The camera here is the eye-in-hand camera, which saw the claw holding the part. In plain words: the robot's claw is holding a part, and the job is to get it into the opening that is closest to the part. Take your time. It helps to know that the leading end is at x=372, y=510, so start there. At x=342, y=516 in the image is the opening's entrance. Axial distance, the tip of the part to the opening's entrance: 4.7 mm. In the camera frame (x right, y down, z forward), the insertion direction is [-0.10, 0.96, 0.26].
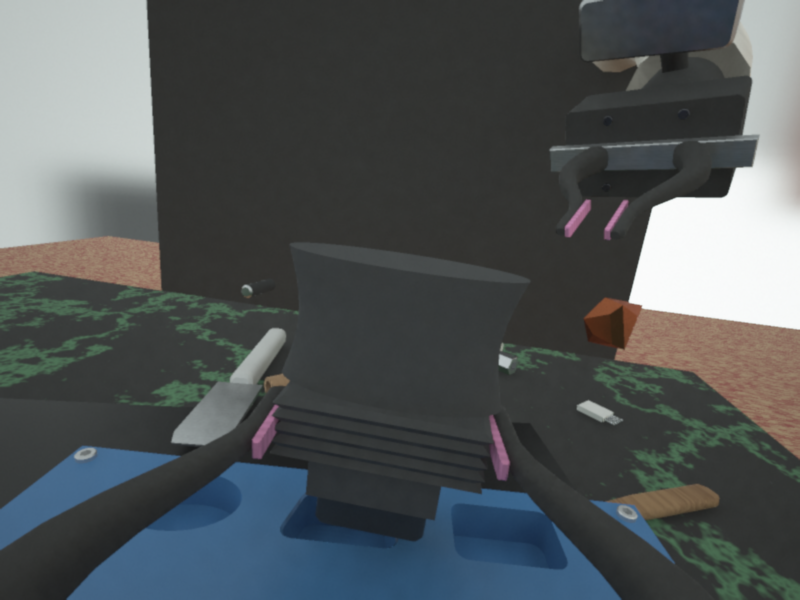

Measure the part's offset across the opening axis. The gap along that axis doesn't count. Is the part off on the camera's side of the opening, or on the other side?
the camera's side
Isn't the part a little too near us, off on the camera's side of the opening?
Yes
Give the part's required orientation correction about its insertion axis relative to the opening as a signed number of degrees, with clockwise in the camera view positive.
-4.6°
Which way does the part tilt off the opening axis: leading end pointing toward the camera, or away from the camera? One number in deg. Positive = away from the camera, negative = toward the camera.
1.0
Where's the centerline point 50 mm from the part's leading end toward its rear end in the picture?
x=395, y=350
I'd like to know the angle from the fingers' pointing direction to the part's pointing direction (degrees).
88.5 degrees
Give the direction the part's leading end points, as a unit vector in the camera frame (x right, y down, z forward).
[-0.13, 0.95, 0.28]
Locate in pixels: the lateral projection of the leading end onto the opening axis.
x=343, y=502
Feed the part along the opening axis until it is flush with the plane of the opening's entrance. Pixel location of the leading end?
x=371, y=524
